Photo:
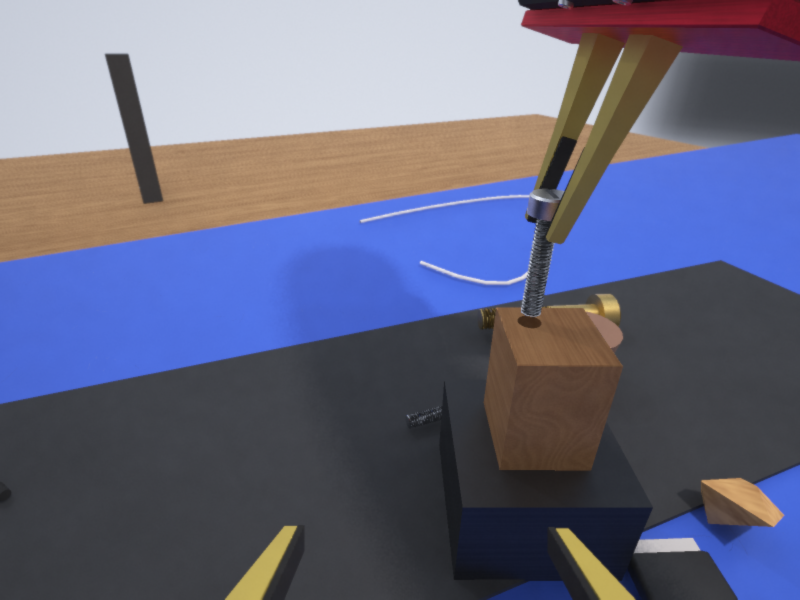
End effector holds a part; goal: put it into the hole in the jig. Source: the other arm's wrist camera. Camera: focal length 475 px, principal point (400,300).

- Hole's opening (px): (529,321)
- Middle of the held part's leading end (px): (530,312)
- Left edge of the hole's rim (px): (517,319)
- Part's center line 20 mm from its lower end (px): (538,266)
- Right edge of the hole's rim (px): (541,324)
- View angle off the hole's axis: 59°
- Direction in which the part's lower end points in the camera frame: [-0.02, 0.87, 0.49]
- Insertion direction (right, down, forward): [-0.02, 0.87, 0.49]
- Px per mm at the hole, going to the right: 2.6
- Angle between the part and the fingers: 14°
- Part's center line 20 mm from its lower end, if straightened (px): (538,267)
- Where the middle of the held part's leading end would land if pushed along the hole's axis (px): (529,321)

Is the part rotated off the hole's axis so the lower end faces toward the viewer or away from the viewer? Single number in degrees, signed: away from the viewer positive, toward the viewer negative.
-1

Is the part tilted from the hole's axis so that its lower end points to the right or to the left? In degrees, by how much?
0°

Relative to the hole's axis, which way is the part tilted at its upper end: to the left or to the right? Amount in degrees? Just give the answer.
0°
